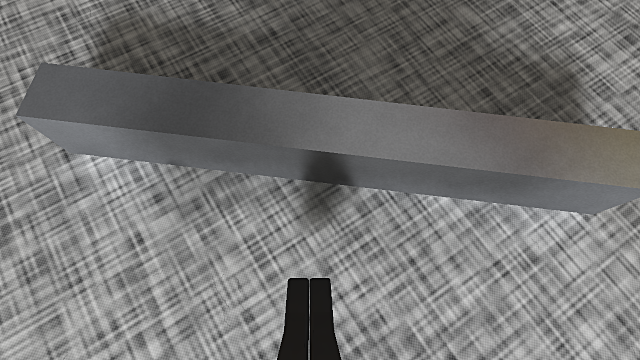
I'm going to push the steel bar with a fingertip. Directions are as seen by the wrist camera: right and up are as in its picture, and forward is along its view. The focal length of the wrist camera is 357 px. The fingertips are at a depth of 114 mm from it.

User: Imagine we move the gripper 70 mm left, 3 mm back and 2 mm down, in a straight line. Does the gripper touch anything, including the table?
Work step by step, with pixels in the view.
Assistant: Path of the gripper's tip: (309, 288) to (83, 298)
Height above the table: 19 mm to 19 mm
Nothing is in the way.
Answer: No

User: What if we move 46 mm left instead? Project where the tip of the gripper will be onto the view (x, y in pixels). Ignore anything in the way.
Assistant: (166, 288)

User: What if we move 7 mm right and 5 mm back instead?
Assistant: (332, 293)
